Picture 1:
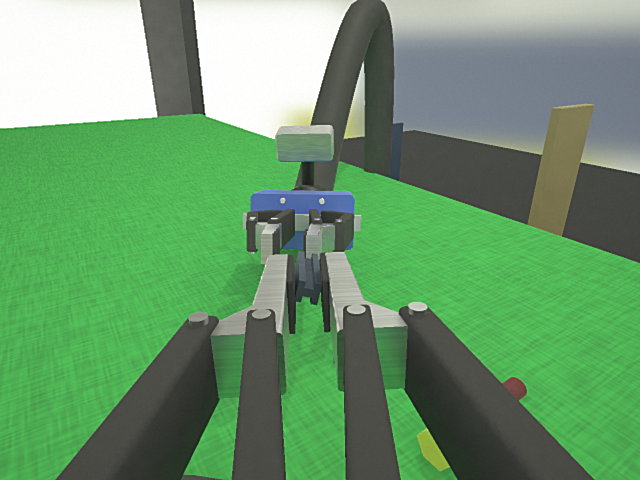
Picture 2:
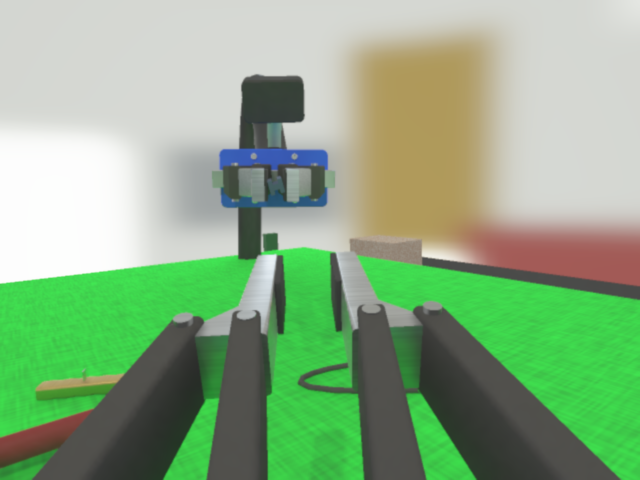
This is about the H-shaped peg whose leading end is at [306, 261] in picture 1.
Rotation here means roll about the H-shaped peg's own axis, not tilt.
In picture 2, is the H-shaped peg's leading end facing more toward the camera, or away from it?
toward

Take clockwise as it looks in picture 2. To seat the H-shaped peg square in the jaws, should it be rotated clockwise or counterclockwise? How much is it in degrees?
14.4° clockwise

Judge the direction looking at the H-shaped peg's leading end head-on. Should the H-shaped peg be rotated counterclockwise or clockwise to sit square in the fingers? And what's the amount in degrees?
14.4° clockwise

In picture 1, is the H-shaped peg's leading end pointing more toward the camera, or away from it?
away
